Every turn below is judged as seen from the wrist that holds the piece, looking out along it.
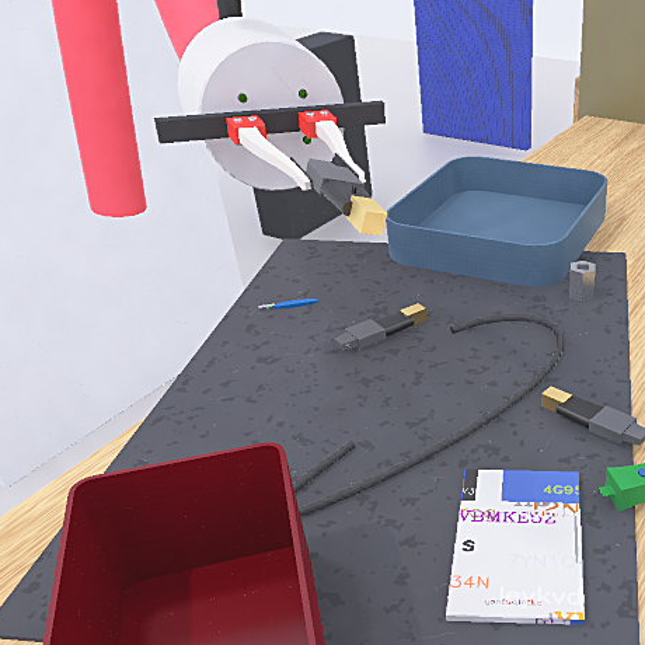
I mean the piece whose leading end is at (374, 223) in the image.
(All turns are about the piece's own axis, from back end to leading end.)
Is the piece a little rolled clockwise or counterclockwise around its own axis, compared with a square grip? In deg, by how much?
Counterclockwise, 15 deg
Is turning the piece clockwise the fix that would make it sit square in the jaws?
Yes
